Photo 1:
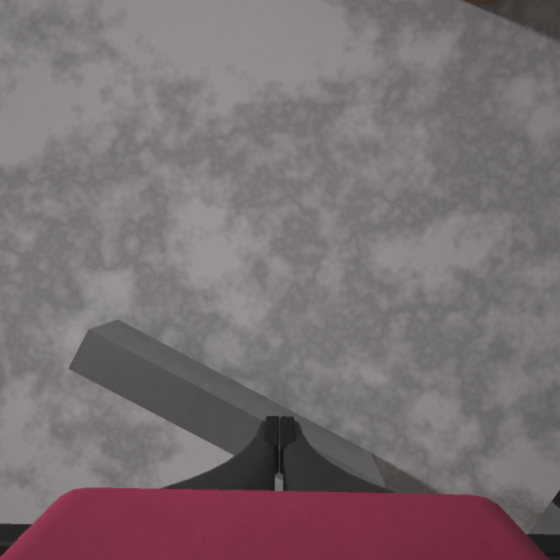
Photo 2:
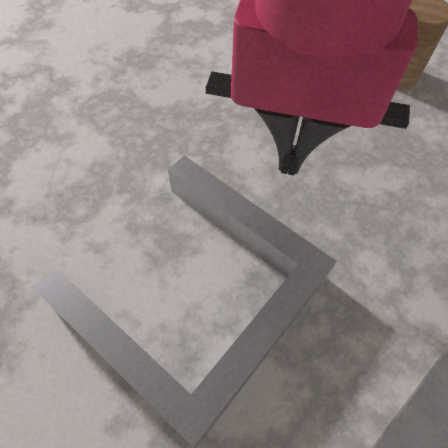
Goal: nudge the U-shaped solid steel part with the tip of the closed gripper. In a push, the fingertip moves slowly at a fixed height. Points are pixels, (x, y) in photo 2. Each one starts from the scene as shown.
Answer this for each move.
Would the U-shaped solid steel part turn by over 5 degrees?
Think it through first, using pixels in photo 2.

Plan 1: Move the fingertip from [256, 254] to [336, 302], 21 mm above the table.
Center of mass: [207, 297]
Looking along the push, its line passes 49 mm left of the center of mass.
Pushing on the left turns it clockwise.
Answer: Yes

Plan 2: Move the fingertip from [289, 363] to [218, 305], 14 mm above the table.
Center of mass: [207, 297]
Looking along the push, its line passes 1 mm right of the center of mass.
That leaves almost no lever to turn it.
Answer: No

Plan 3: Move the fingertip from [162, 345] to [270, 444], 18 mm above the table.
Center of mass: [207, 297]
Looking along the push, its line passes 48 mm right of the center of mass.
Pushing on the right turns it counterclockwise.
Answer: Yes
